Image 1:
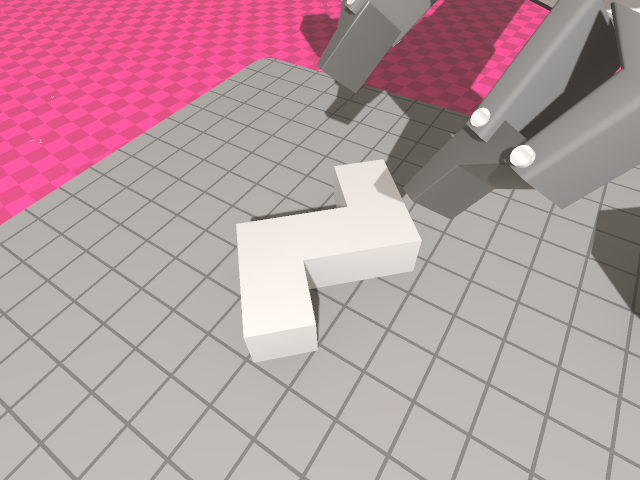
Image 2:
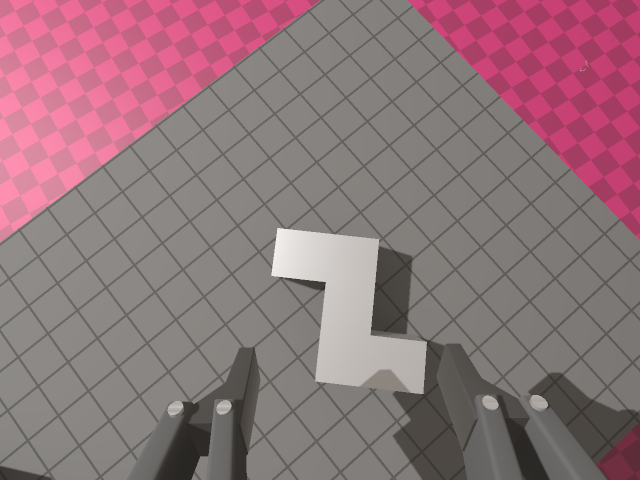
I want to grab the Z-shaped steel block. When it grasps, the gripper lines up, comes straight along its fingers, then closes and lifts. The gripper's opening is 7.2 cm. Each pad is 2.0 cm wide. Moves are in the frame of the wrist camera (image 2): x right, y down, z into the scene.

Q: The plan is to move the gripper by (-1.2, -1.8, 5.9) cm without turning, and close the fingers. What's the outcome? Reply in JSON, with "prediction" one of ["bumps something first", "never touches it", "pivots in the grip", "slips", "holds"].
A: {"prediction": "holds"}
